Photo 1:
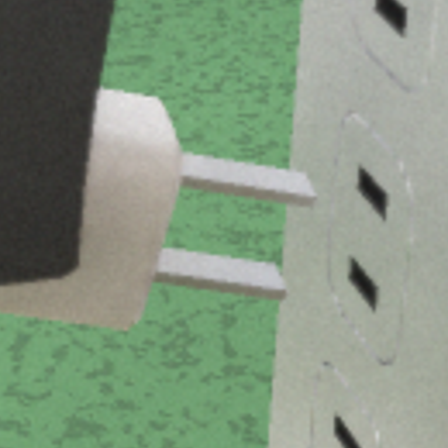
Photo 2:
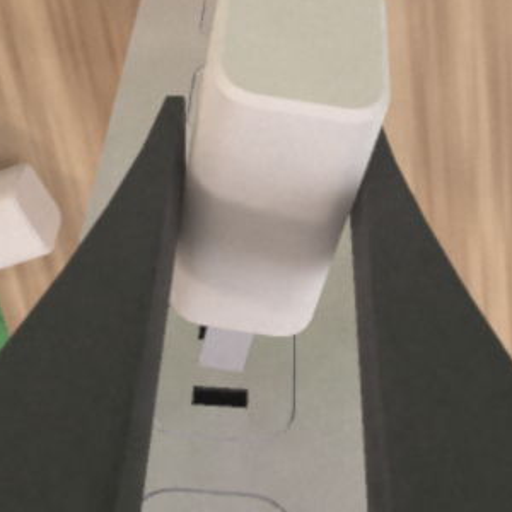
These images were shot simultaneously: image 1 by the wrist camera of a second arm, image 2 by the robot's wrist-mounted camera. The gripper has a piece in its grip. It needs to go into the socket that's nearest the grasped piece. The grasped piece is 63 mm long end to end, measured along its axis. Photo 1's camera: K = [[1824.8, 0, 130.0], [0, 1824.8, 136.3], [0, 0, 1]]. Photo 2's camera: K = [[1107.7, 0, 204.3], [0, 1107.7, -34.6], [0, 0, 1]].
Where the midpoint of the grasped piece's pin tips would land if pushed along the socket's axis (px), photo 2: [223, 370]
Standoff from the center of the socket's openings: 9.2 mm
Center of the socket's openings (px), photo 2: [222, 363]
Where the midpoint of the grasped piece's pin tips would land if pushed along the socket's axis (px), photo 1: [368, 228]
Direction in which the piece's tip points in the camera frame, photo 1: [0.96, 0.16, 0.24]

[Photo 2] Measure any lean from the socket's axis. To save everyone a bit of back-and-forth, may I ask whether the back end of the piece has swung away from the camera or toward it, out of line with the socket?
Toward

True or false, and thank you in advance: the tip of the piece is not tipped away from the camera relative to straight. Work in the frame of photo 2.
False
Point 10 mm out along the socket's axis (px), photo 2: [223, 316]
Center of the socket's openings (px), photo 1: [367, 238]

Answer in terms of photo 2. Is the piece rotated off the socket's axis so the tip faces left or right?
Left

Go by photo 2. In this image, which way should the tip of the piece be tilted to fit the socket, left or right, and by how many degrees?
Right, 8 degrees
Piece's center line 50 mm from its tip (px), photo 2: [283, 104]

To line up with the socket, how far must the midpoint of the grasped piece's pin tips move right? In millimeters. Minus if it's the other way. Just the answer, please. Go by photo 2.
-0.1
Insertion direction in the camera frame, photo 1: [0.96, -0.10, 0.27]
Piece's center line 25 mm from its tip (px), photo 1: [94, 205]
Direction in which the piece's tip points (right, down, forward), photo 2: [-0.13, 0.75, 0.65]

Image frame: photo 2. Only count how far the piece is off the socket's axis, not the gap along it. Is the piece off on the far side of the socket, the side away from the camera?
No
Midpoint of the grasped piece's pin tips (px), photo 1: [296, 237]
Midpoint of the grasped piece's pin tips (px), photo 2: [223, 326]

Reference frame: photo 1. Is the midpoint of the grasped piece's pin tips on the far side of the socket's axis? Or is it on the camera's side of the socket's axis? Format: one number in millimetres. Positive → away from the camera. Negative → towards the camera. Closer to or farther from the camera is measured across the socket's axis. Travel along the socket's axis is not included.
-0.6

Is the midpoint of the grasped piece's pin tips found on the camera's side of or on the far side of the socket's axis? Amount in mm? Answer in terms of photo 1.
Camera's side, 0.6 mm
